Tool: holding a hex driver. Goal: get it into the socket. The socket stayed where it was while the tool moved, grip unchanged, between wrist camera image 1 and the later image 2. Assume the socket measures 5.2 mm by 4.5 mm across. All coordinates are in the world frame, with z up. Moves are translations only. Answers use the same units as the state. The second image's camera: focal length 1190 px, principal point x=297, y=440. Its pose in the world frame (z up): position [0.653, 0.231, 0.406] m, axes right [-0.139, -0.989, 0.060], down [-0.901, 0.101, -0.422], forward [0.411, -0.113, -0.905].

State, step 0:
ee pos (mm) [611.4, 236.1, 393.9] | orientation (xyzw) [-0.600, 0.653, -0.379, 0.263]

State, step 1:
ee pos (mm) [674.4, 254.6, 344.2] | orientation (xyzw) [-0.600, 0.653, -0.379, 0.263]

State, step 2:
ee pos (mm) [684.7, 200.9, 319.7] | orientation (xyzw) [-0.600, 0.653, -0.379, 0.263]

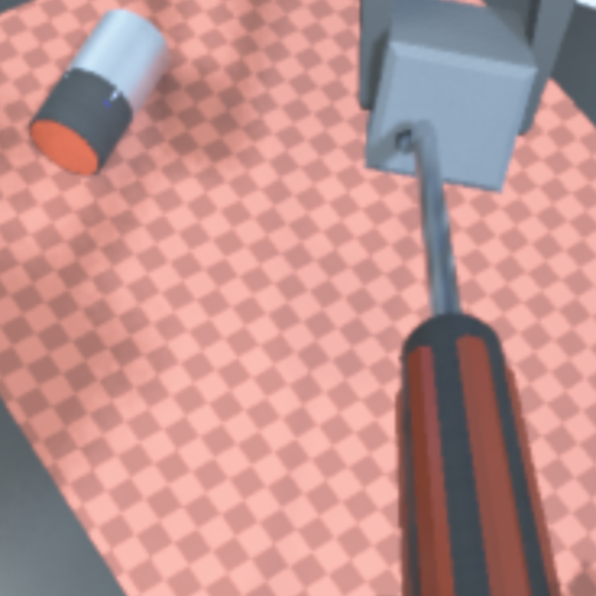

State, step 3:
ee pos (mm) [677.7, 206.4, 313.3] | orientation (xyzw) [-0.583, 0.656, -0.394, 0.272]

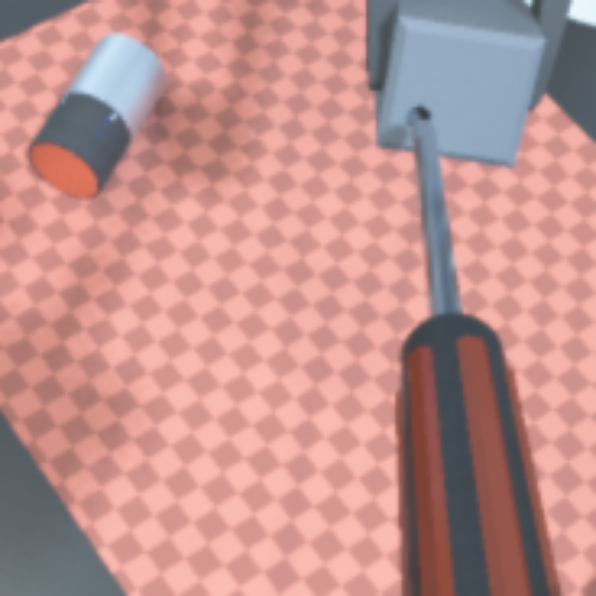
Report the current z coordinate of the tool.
313.3
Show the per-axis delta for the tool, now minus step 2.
[-7.0, 5.5, -6.4]
